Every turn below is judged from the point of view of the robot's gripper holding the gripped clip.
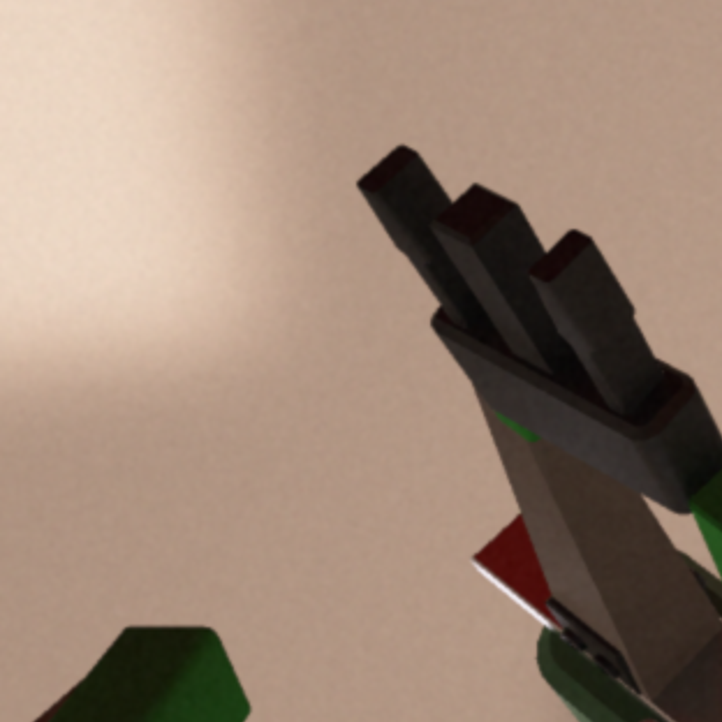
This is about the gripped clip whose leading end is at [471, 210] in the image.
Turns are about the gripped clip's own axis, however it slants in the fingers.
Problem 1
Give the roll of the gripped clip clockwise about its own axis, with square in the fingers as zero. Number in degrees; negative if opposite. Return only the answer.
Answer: 5
